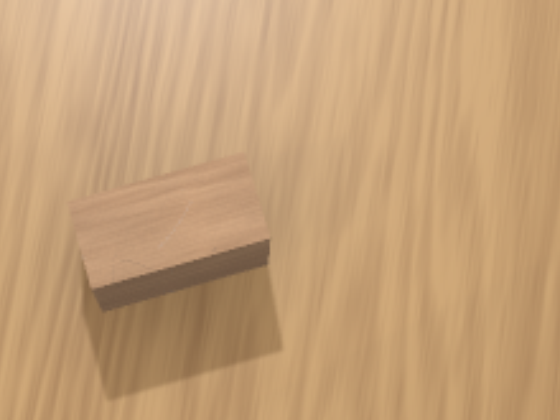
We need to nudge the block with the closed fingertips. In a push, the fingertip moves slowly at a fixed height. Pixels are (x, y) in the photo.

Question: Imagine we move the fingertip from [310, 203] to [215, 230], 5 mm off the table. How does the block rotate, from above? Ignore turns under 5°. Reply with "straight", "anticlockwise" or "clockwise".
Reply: straight
